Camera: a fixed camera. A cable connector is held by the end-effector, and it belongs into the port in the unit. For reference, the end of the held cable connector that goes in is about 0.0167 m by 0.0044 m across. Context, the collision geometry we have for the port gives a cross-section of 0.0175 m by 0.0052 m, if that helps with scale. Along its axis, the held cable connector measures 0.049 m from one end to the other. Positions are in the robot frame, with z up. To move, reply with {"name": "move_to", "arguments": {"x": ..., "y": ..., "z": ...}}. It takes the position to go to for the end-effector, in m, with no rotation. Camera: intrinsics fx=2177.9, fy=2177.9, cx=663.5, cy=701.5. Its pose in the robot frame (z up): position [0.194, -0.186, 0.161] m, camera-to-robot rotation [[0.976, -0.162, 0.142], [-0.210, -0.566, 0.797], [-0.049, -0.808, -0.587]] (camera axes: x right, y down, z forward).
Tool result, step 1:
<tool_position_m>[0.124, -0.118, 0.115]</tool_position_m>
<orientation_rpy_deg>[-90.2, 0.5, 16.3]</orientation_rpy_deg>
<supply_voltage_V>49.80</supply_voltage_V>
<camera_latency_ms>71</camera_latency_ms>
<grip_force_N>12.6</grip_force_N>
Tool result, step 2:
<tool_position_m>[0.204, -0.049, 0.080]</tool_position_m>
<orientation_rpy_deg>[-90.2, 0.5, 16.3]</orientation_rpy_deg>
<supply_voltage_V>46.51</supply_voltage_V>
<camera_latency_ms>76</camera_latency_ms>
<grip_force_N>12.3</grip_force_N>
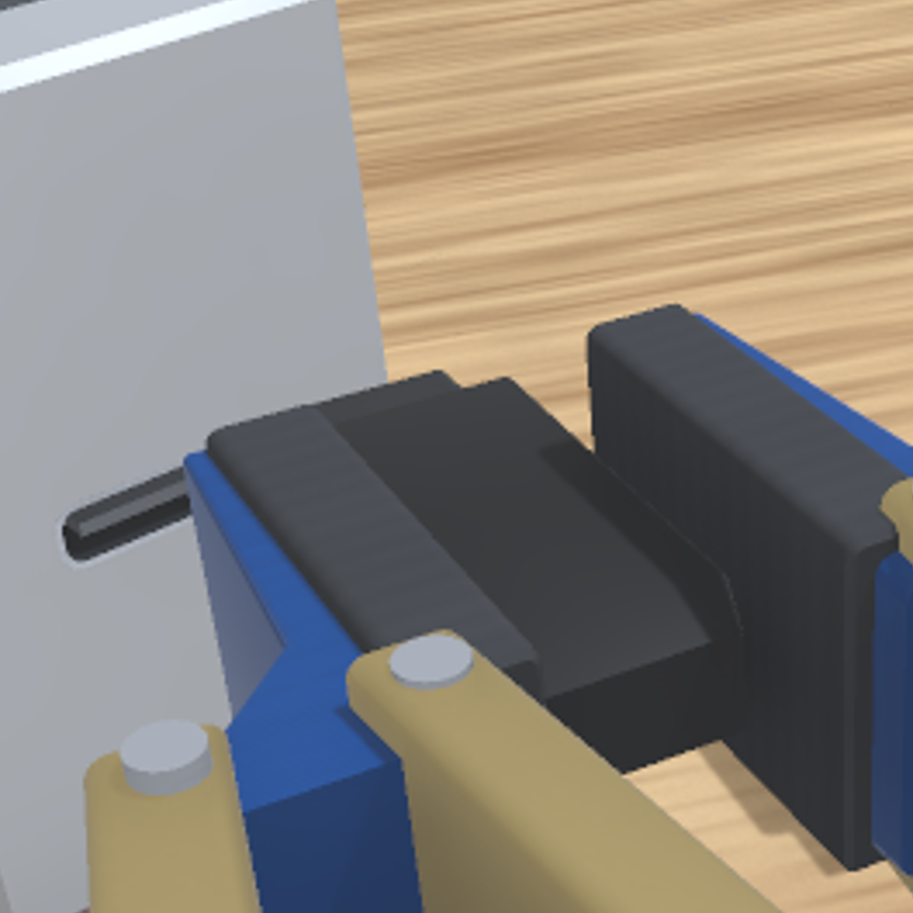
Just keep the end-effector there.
{"name": "move_to", "arguments": {"x": 0.204, "y": -0.049, "z": 0.080}}

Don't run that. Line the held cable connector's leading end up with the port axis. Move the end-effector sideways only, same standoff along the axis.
{"name": "move_to", "arguments": {"x": 0.197, "y": -0.053, "z": 0.065}}
